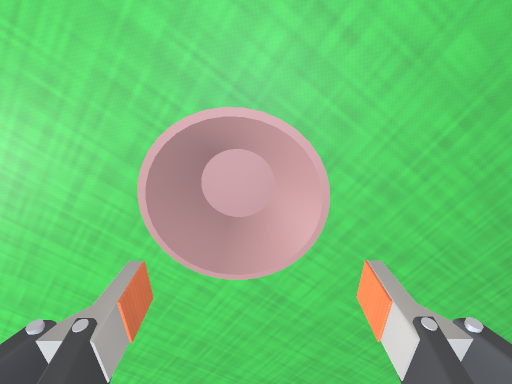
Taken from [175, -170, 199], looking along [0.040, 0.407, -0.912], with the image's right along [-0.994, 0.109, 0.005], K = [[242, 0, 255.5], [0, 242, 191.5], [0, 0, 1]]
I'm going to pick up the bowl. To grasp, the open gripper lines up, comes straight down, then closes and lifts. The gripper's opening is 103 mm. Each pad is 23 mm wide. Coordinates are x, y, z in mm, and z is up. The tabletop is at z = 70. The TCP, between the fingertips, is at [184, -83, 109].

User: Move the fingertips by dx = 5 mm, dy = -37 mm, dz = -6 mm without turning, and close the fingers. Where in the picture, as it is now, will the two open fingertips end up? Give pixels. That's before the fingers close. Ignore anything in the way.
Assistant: [118, 208] and [348, 207]

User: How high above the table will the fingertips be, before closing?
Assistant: 33 mm

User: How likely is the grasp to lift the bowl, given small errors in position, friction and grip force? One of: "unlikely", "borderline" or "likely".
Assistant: unlikely

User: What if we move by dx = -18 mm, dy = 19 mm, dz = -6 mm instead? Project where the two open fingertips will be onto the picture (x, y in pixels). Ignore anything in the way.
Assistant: [196, 295] and [386, 294]

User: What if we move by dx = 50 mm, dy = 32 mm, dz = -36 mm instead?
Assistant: [112, 283] and [262, 282]

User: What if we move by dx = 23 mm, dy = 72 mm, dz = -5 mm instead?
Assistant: [150, 362] and [312, 362]

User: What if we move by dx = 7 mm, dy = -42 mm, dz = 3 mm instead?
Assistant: [99, 208] and [351, 207]

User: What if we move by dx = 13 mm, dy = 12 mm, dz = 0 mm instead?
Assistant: [132, 300] and [333, 299]
